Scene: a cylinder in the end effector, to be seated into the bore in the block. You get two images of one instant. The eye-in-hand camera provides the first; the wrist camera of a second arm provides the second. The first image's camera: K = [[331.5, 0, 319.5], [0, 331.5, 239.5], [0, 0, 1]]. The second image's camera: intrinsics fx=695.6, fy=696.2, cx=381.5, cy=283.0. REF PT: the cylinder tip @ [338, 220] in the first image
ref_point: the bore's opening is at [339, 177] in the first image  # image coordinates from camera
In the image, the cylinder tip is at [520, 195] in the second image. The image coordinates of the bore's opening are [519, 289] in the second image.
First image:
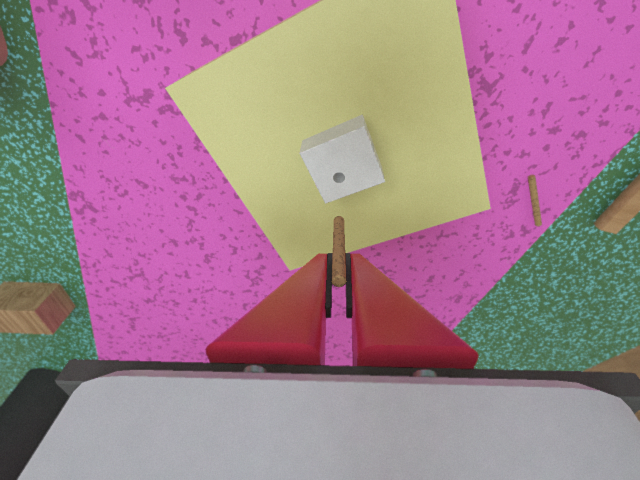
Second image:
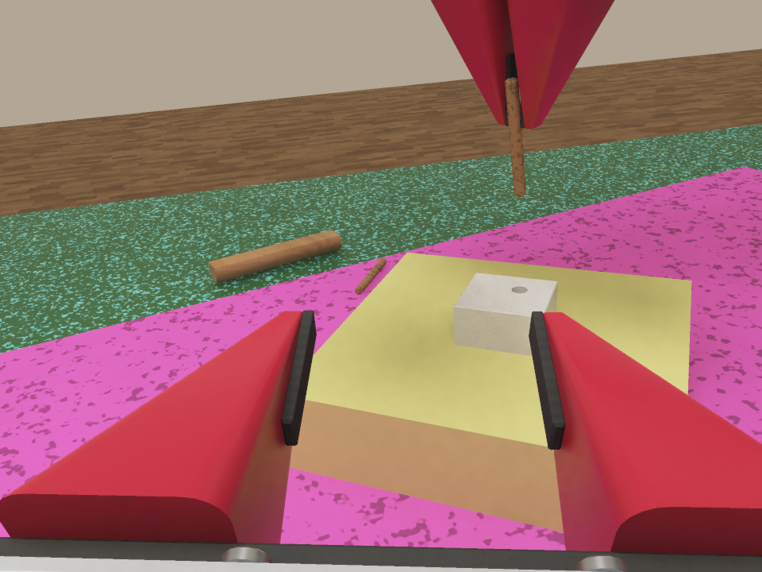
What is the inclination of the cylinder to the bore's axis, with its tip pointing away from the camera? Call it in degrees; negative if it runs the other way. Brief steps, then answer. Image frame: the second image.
If it were straight, the cylinder would be seen about 71° from end-on
It's seen about 65° from end-on
Its tail end leans 71 - 65 = 6° nearer to the camera, so its tip points further from the camera
Final answer: 6
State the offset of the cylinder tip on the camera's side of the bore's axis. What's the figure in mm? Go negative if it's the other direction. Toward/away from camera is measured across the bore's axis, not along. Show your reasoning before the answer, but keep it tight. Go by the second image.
The second image: tip at [520, 195], bore at [519, 289]
The first image: tip at [338, 220], bore at [339, 177]
Let g be the gap along the axis, d the offset away from the second image's camera, and s the offset to the right in the second image
s ≈ -0.5 mm
In the second image it looks 34.6 mm out along the axis: 0.9 g + 0.44 d = 34.6
In the first image it looks 0.0 mm across the axis (right is positive): 0.56 d - 0.83 s = 0.0
Solving: g = 38.8 mm, d = -0.7 mm
Final answer: 0.7
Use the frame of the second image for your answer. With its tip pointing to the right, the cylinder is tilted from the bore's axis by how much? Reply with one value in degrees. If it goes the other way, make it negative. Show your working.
Tip at [520, 195]
30 mm back along its center line: [514, 115]
If it were straight, that would be at [521, 112]
The difference has a component of 7.5 px to the left
At about 2.95 px/mm, that's 7.5 / 2.95 = 2.5 mm
Its tail end leans asin(2.5 / 30) = 5° that way, so its tip points to the right
Final answer: 5
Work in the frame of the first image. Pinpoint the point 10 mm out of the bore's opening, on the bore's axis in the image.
[338, 187]
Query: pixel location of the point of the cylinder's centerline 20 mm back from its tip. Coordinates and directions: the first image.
[338, 244]
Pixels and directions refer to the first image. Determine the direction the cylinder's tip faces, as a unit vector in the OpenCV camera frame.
[0.05, -0.49, 0.87]
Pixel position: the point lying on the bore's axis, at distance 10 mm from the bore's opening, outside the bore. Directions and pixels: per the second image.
[520, 266]
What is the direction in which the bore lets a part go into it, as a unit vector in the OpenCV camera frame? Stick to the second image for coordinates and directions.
[0.07, 0.90, 0.43]
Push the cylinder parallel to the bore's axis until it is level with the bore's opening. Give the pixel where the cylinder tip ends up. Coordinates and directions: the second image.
[518, 290]
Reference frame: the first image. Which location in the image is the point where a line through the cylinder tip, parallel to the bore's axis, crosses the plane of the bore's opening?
[339, 176]
